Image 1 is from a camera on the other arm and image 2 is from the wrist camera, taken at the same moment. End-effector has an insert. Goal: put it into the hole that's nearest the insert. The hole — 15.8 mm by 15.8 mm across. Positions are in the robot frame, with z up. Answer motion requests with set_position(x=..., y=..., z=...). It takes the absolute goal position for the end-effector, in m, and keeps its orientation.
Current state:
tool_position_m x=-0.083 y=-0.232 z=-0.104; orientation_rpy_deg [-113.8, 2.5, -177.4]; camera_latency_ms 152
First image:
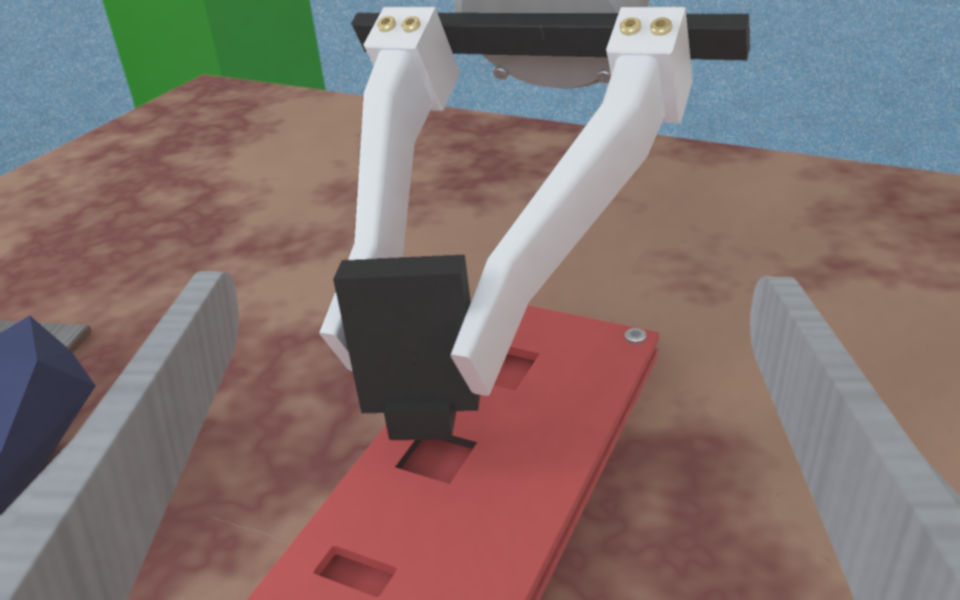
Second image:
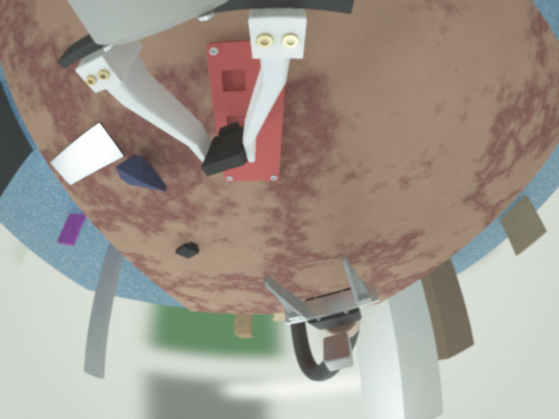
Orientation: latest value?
[-113.8, 2.5, -177.4]

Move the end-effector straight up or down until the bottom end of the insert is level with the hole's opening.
set_position(x=-0.083, y=-0.232, z=-0.115)

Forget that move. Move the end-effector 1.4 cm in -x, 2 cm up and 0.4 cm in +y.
set_position(x=-0.097, y=-0.228, z=-0.084)
